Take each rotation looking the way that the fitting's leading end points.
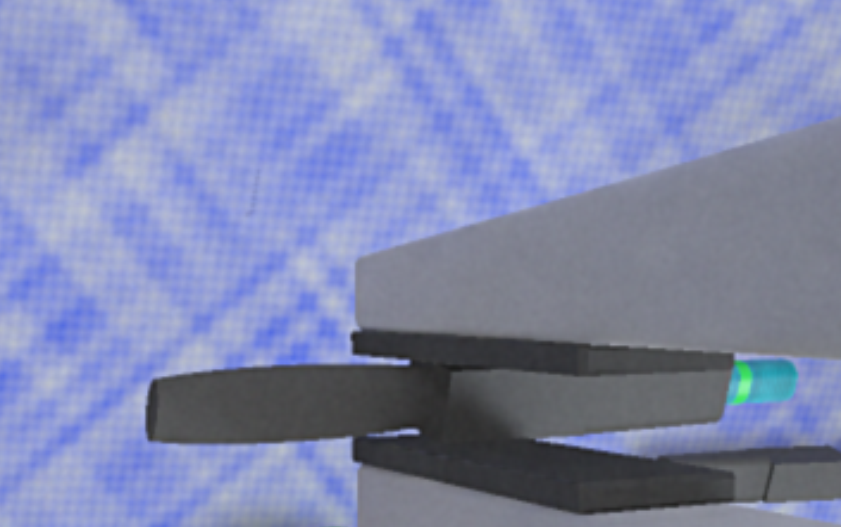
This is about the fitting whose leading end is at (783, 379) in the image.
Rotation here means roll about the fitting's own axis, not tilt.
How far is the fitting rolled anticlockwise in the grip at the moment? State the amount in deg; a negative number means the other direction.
-14

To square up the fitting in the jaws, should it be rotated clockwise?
No
